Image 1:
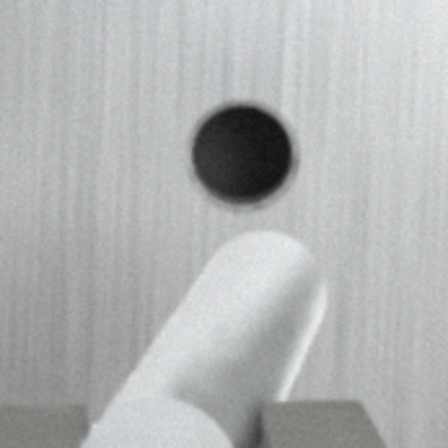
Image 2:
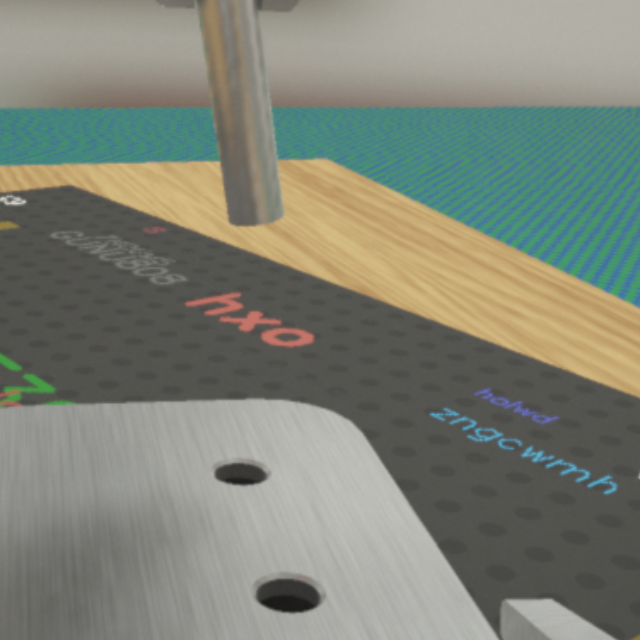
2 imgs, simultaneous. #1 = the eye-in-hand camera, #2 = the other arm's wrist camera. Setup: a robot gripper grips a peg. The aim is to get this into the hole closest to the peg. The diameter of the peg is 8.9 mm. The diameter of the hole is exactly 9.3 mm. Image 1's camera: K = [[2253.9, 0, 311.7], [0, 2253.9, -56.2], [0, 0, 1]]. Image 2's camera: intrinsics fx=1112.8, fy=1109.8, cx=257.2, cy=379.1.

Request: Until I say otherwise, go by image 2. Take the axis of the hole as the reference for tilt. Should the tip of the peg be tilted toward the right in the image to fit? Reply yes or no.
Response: no

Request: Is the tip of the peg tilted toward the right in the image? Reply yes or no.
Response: yes

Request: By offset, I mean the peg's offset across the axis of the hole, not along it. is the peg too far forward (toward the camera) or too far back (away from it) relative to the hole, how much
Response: too far forward, 0.7 mm

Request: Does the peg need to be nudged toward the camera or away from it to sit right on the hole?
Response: Away from it

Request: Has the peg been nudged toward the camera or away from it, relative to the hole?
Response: Toward it

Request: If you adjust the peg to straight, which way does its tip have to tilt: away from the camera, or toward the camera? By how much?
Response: Toward the camera, 2 degrees

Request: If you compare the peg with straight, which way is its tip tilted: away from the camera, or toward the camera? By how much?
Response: Away from the camera, 2 degrees

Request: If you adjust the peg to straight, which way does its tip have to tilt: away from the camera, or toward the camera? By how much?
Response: Toward the camera, 2 degrees
